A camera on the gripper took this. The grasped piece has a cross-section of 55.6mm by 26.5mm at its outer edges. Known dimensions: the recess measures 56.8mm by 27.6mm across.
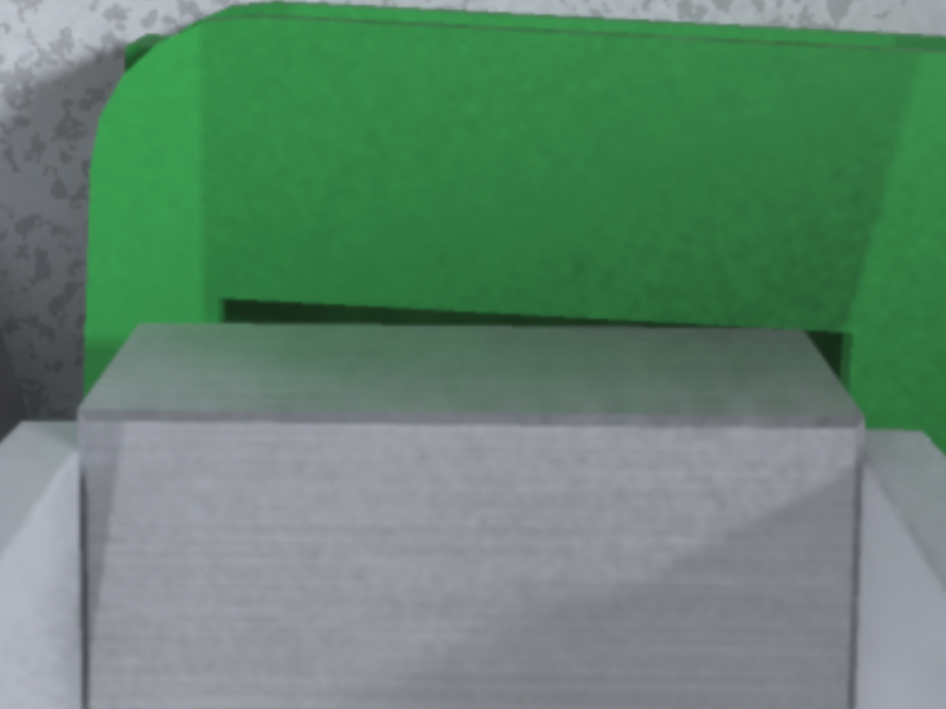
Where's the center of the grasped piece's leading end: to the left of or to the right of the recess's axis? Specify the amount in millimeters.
left, 5 mm

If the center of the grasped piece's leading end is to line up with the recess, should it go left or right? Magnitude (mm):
right, 5 mm

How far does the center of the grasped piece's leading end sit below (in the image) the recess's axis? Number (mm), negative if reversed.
-2

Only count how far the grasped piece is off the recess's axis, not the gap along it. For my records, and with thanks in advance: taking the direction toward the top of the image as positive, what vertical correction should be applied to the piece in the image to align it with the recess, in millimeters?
-2 mm

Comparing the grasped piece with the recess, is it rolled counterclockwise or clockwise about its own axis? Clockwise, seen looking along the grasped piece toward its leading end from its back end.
counterclockwise

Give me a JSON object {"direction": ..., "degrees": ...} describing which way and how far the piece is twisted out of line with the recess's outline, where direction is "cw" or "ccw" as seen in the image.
{"direction": "ccw", "degrees": 2.6}

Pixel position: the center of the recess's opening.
(526, 465)

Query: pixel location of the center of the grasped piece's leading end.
(468, 477)

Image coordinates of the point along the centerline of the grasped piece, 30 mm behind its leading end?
(468, 586)

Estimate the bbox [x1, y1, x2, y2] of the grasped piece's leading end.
[148, 329, 792, 623]

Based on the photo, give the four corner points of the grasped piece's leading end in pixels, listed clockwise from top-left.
(148, 329), (792, 335), (784, 623), (152, 616)

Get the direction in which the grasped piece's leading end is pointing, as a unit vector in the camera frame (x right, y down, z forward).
[0.02, -0.14, 0.99]

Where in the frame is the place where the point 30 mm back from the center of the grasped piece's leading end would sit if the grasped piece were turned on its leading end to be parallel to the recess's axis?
(467, 587)

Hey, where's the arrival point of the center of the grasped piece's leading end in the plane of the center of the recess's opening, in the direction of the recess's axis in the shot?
(469, 441)
